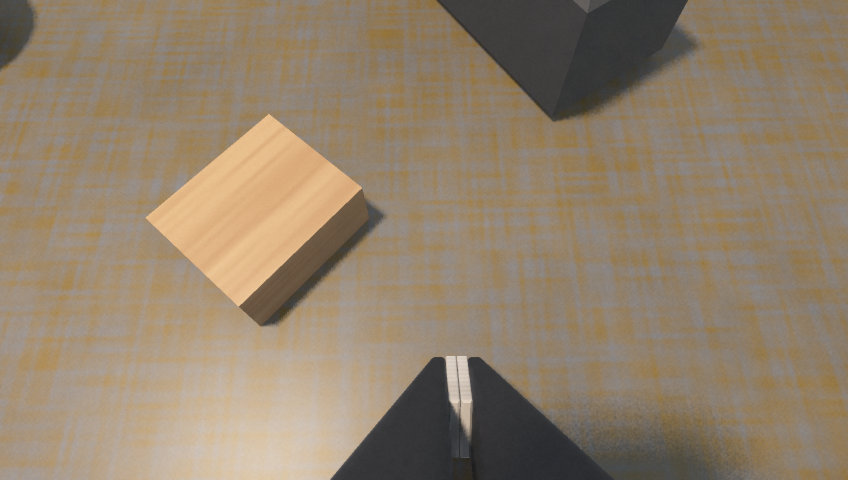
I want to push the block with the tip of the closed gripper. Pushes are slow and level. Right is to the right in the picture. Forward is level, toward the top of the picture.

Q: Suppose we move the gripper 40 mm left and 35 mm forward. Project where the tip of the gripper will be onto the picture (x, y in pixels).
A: (302, 247)

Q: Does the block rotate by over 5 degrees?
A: No

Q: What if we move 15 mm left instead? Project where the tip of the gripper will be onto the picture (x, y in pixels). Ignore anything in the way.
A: (394, 382)
